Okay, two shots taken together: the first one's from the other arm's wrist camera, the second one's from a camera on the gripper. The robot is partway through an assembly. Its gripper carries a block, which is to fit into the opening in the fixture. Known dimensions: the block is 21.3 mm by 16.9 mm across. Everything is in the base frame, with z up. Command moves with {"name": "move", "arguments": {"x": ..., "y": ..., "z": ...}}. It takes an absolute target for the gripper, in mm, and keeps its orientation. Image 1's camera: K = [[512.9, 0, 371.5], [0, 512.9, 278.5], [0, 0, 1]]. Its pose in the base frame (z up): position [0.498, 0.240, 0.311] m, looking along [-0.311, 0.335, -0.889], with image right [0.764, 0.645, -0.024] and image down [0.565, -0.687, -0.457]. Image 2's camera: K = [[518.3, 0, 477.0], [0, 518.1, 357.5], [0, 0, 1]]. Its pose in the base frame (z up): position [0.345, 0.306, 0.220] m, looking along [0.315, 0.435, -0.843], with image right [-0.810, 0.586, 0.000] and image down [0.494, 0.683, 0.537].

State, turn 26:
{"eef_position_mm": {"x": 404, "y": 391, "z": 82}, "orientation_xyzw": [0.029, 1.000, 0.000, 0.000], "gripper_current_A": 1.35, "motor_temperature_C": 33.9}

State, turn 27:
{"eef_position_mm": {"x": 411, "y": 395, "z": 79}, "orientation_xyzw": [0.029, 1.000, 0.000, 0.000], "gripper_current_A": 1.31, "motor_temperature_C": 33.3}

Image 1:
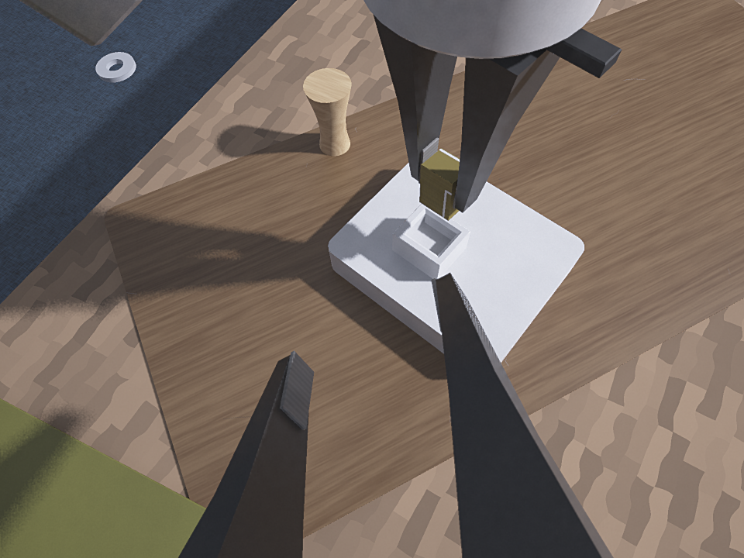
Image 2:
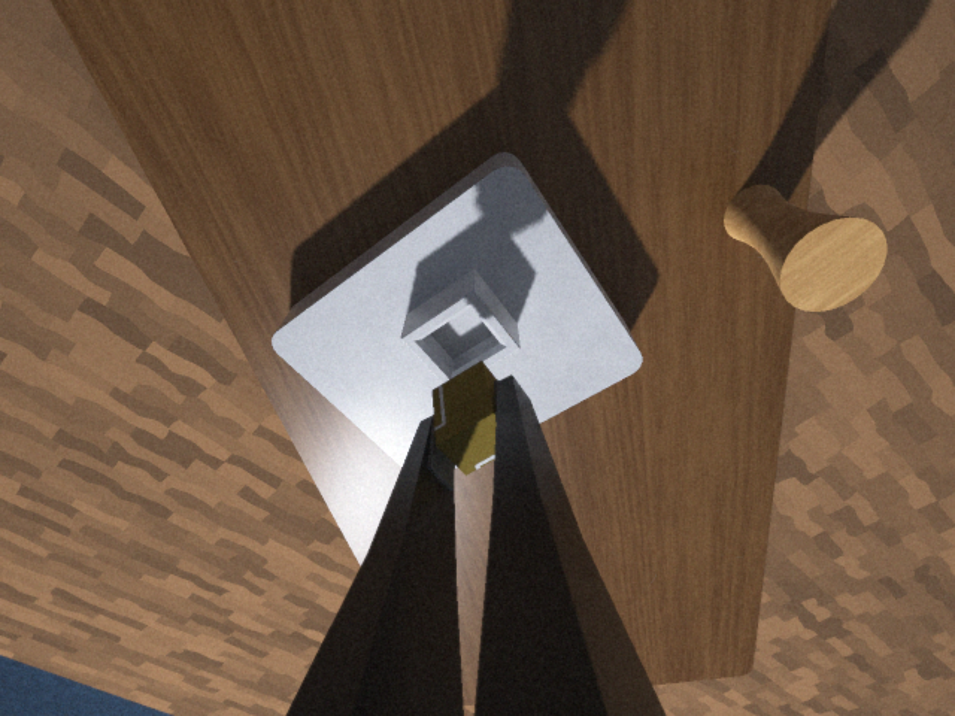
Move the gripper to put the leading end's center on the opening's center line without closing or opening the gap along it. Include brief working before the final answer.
Now at {"x": 411, "y": 395, "z": 79}
Move by {"x": -1, "y": -7, "z": 0}
x: 411 - 1 = 410
y: 395 - 7 = 388
z: 79 + 0 = 79
Answer: {"name": "move", "arguments": {"x": 410, "y": 388, "z": 79}}
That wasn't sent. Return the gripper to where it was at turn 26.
{"name": "move", "arguments": {"x": 404, "y": 391, "z": 82}}
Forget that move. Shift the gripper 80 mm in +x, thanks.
{"name": "move", "arguments": {"x": 491, "y": 395, "z": 79}}
